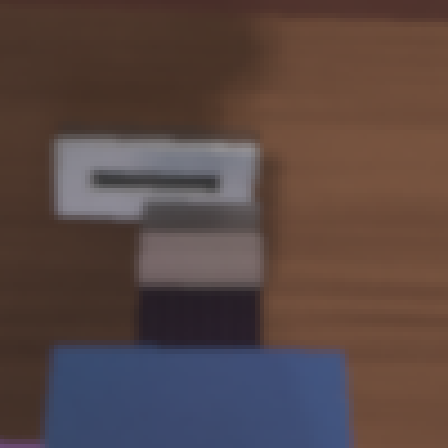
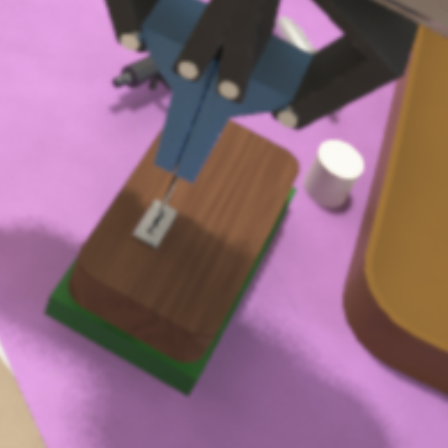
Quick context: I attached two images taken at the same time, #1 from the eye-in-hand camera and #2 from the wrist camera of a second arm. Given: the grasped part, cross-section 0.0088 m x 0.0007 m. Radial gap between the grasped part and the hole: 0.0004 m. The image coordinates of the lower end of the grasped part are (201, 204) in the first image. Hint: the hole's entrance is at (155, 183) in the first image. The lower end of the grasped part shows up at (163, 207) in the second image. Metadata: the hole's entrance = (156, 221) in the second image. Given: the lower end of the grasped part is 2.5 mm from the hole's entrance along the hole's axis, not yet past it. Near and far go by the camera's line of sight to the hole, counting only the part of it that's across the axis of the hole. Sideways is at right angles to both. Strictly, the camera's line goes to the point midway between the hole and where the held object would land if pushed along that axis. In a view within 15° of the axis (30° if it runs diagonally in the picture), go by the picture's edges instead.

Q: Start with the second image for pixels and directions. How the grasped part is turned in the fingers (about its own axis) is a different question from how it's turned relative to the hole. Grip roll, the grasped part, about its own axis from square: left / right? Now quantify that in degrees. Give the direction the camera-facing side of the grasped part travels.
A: 0°
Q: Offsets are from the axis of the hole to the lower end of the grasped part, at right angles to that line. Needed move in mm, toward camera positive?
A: 3.5 mm
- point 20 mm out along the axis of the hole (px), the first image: (148, 355)
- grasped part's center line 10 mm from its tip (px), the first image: (200, 288)
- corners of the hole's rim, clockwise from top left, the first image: (92, 173), (219, 178), (218, 194), (91, 189)
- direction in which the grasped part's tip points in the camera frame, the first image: [0.02, -0.58, 0.82]
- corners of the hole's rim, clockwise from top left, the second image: (160, 209), (165, 211), (151, 234), (146, 231)
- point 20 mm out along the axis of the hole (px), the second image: (175, 174)
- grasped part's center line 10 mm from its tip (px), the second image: (172, 184)
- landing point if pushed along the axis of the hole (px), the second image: (160, 213)
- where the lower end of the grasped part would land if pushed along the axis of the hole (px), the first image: (201, 184)
